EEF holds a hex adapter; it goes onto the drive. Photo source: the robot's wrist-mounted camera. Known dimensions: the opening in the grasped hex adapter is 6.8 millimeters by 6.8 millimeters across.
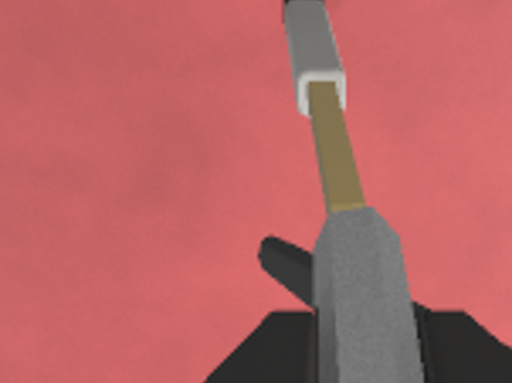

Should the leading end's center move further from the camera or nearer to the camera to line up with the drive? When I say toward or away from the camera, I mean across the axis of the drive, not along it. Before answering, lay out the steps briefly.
Leading end at [355, 241], drive at [348, 220]
Gap along the axis ≈ 11.5 mm
Pushed straight on, it lands at [348, 206]
Its miss has a component of 13.9 px nearer to the camera
Scale that way ≈ 5.12 px/mm
Offset = 13.9 / 5.12 = 2.7 mm
Answer: further
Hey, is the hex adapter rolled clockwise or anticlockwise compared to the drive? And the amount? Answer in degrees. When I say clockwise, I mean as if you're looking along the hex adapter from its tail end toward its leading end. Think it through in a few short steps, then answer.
Across its leading end, its midline runs from [320, 229] to [390, 253]
Matched to the drive, that would run from [317, 242] to [393, 241]
So it's rolled about 21° clockwise
Answer: clockwise, 21 degrees
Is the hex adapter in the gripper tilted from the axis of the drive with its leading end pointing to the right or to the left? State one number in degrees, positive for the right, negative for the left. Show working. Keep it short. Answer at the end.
Leading end at [355, 241]
30 mm back along its center line: [369, 366]
If it were straight, that would be at [381, 360]
The difference has a component of 13.6 px to the left
At about 7.44 px/mm, that's 13.6 / 7.44 = 1.8 mm
Its tail end leans asin(1.8 / 30) = 3° that way, so its leading end points to the right
Answer: 3
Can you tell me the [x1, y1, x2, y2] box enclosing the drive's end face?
[330, 203, 366, 237]
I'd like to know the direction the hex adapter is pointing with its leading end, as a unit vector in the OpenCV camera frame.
[-0.03, -0.27, 0.96]
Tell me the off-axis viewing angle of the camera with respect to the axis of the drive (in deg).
30 degrees
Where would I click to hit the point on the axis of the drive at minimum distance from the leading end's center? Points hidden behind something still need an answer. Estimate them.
[355, 256]
